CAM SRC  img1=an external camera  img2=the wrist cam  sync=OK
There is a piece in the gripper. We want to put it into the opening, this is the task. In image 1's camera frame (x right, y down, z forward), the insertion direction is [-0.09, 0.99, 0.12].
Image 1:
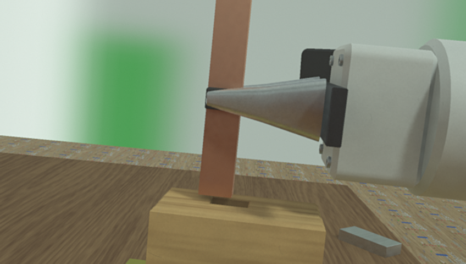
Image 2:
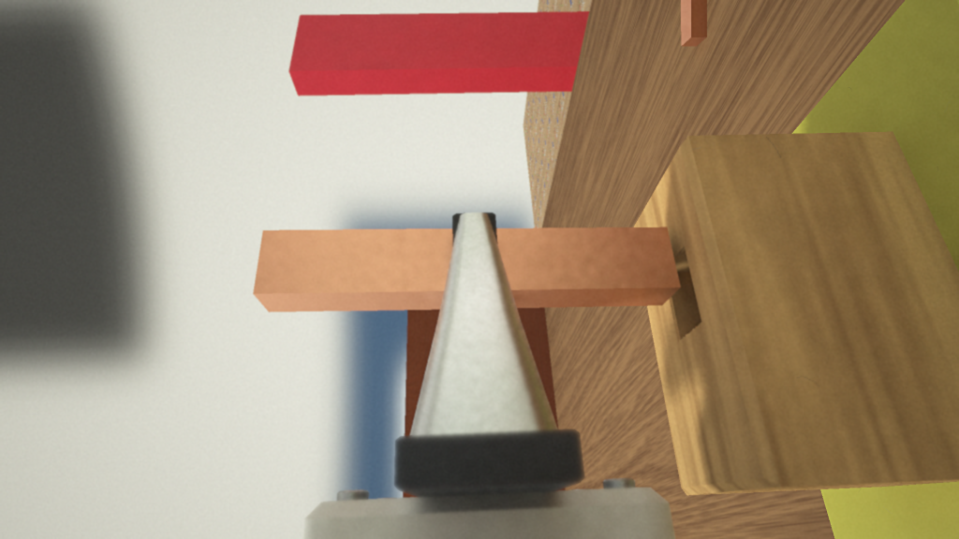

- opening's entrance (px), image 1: (229, 202)
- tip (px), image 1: (216, 193)
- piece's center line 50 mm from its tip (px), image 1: (226, 85)
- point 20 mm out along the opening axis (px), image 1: (233, 159)
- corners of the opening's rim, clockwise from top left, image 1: (212, 196), (249, 200), (247, 207), (209, 203)
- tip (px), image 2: (664, 266)
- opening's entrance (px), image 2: (681, 294)
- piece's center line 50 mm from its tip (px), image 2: (451, 269)
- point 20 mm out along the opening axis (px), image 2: (595, 297)
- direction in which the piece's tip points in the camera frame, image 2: [1.00, -0.01, 0.06]
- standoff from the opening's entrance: 3 mm
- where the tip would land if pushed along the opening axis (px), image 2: (676, 266)
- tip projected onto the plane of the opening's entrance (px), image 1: (215, 199)
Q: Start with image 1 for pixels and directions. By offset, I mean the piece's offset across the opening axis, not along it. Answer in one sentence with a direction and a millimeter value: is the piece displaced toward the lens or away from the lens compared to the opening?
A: It is displaced 2 mm away from the lens.
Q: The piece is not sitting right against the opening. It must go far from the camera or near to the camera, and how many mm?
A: Near to the camera, by 2 mm.
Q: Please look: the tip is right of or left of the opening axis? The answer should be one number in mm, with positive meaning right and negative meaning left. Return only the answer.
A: -7
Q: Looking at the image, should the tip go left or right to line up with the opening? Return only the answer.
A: right
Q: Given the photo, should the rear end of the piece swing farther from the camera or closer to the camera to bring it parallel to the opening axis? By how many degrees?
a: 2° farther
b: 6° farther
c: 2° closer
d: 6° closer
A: c
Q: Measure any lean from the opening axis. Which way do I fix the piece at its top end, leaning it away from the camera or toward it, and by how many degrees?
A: Toward the camera, 2°
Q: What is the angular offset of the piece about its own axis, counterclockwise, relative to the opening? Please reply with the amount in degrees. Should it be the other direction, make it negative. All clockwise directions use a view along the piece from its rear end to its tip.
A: 0
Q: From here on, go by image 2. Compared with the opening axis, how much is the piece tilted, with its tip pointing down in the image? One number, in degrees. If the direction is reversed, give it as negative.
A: 1
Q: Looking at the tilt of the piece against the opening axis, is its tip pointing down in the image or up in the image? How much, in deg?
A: down, 1°
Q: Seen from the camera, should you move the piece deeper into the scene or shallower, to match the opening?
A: Shallower
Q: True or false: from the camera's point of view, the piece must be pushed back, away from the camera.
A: False
